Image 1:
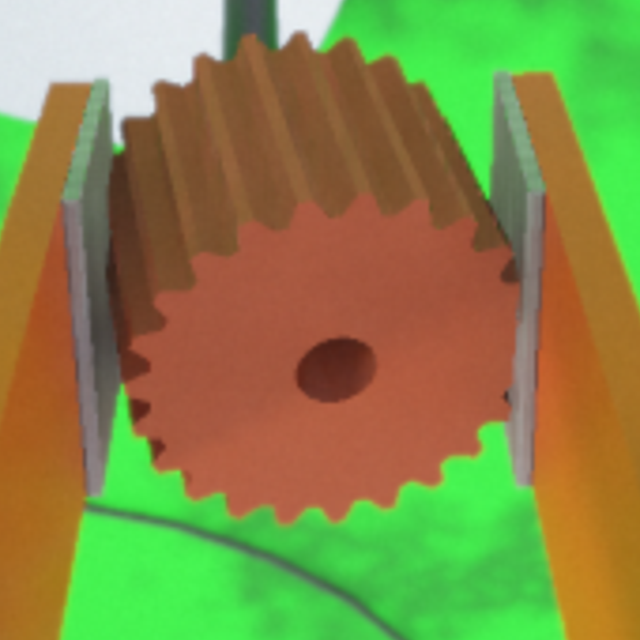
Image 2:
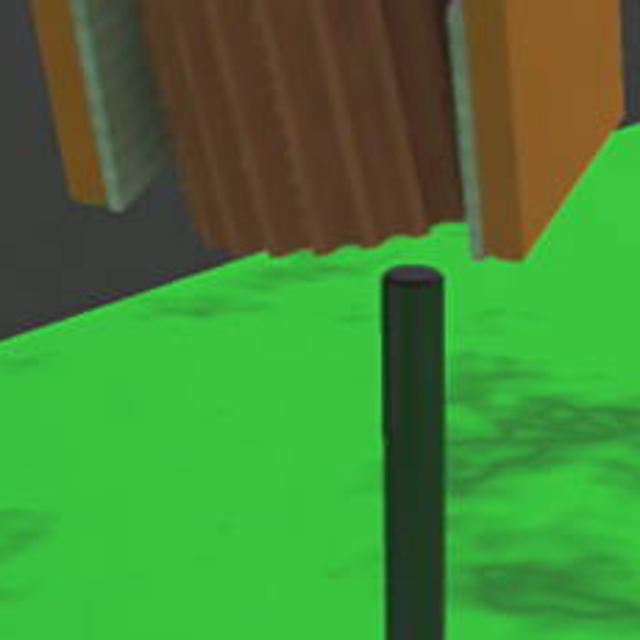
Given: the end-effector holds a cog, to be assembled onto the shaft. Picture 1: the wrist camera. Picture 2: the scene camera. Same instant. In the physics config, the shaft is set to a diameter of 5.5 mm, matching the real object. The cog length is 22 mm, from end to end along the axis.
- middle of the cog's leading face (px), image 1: (278, 190)
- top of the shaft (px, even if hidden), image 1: (249, 156)
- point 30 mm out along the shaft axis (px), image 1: (248, 429)
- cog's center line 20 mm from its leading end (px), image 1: (329, 349)
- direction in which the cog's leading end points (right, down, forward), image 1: [-0.20, -0.52, 0.83]
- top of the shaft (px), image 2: (412, 272)
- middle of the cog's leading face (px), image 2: (373, 191)
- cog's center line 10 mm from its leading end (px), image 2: (346, 70)
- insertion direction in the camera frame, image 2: [-0.03, 0.90, 0.44]
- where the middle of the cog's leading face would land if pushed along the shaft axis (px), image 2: (374, 276)
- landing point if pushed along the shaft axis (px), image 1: (277, 134)
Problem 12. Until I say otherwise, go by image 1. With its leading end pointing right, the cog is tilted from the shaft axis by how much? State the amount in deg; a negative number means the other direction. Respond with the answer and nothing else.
-10
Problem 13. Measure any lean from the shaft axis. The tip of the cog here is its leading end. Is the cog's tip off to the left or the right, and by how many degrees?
The left, 10°
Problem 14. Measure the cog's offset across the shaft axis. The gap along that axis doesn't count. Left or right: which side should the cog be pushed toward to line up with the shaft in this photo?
left
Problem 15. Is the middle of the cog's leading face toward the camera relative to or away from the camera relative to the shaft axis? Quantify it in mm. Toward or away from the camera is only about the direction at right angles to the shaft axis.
toward, 2.4 mm
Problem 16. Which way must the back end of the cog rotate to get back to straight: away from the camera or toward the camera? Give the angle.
Away from the camera, 6°
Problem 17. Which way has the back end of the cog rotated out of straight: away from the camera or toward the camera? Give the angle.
Toward the camera, 6°
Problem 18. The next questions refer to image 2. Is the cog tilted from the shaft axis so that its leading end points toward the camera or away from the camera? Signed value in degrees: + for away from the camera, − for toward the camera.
2
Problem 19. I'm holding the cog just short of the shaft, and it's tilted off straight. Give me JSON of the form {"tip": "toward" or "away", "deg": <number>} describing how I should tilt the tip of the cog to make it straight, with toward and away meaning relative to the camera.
{"tip": "toward", "deg": 2}
